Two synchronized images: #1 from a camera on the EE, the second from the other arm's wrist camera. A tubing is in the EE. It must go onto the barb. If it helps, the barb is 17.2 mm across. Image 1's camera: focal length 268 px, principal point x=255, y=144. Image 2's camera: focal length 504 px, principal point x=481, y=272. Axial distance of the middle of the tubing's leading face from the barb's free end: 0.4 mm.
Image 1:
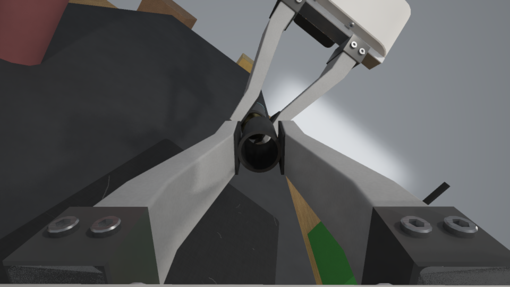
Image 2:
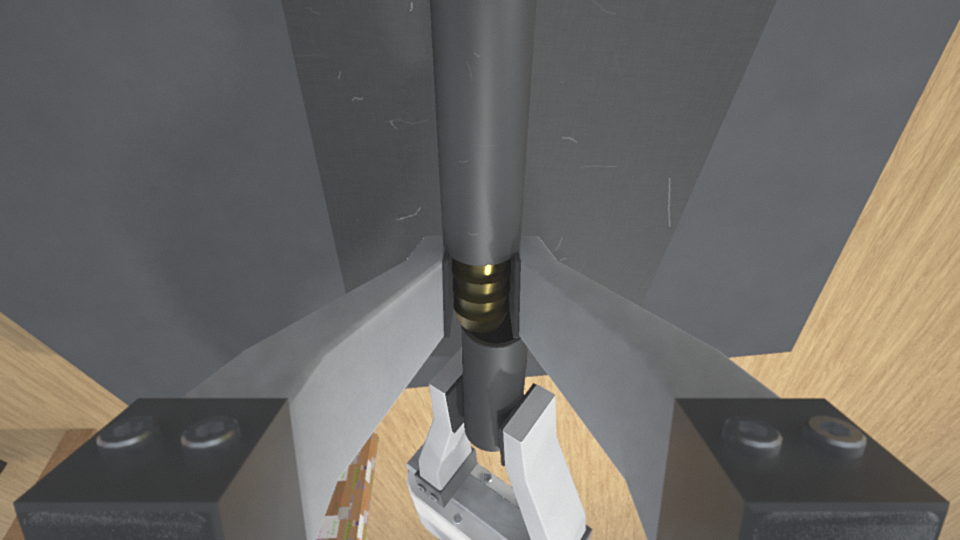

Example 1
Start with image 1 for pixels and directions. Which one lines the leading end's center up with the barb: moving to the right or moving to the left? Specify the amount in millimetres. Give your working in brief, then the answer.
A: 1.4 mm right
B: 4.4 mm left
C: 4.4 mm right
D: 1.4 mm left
Leading end at x=259, y=131, barb at x=252, y=129
Gap along the axis ≈ 0.4 mm
Pushed straight on, it lands at x=259, y=131
Its miss has a component of 6.5 px to the right
Scale that way ≈ 1.48 px/mm
Offset = 6.5 / 1.48 = 4.4 mm
So: B
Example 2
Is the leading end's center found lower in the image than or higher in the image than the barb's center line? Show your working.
Leading end at x=259, y=131, barb at x=252, y=129
Gap along the axis ≈ 0.4 mm
Pushed straight on, it lands at x=259, y=131
Its miss has a component of 2.0 px toward the bottom of the picture
Scale that way ≈ 1.46 px/mm
Offset = 2.0 / 1.46 = 1.4 mm
So: Lower
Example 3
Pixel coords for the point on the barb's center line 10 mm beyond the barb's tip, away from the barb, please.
x=252, y=132
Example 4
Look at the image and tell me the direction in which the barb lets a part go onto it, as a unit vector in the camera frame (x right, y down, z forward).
[0.01, -0.23, 0.97]
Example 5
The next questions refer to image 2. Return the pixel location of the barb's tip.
x=481, y=317
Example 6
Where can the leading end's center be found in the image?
x=495, y=321
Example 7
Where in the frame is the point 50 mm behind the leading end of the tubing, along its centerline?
x=492, y=419
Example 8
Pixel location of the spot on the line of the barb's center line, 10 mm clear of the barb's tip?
x=481, y=339
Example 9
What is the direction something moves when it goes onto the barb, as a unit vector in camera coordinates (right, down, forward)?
[0.00, -0.77, -0.64]
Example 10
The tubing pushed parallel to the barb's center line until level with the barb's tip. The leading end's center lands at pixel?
x=495, y=320
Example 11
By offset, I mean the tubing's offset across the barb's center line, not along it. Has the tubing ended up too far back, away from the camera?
No
